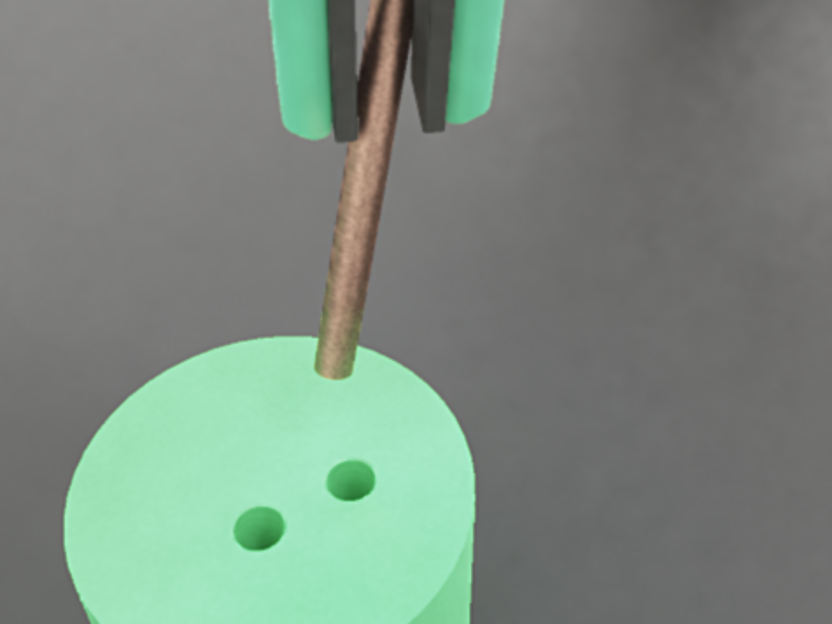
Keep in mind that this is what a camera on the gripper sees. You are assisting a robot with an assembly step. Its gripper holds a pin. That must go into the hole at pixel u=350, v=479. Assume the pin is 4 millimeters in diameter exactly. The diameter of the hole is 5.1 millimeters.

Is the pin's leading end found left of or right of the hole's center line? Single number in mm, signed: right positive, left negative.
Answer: -0.7
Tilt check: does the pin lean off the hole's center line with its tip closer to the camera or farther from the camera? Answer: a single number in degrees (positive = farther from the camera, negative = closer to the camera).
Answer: -15
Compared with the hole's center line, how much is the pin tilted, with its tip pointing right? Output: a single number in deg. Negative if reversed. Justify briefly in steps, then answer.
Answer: Tip at (333, 368)
30 mm back along its center line: (380, 85)
If it were straight, that would be at (310, 127)
The difference has a component of 75.4 px right
At about 11.81 px/mm, that's 75.4 / 11.81 = 6.4 mm
Its top leans asin(6.4 / 30) = 12° that way, so its tip points left
Final answer: -12
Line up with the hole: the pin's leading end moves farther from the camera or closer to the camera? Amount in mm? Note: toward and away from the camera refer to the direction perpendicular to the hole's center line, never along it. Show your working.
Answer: Tip at (333, 368), hole at (350, 479)
Gap along the axis ≈ 10.6 mm
Pushed straight in, it lands at (339, 434)
Its miss has a component of 46.0 px farther from the camera
Scale that way ≈ 7.84 px/mm
Offset = 46.0 / 7.84 = 5.9 mm
Final answer: 5.9 mm closer
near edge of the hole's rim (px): (352, 500)
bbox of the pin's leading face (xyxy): [313, 357, 353, 380]
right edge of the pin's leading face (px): (353, 370)
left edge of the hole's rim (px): (325, 481)
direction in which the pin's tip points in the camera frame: [-0.19, 0.89, 0.42]
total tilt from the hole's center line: 20 deg
